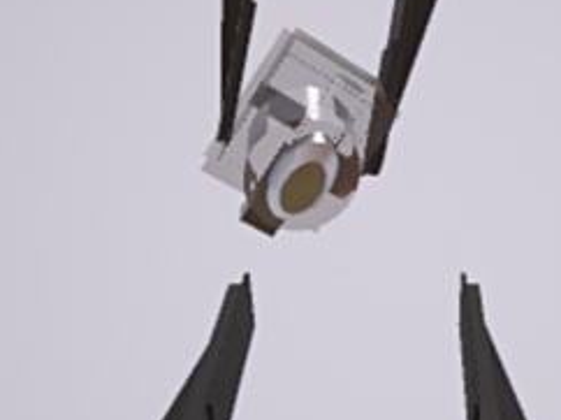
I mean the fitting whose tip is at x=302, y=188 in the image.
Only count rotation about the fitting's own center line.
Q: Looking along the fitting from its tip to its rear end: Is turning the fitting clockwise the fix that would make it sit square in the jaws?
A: No
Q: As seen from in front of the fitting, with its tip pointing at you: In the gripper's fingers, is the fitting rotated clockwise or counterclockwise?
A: Clockwise
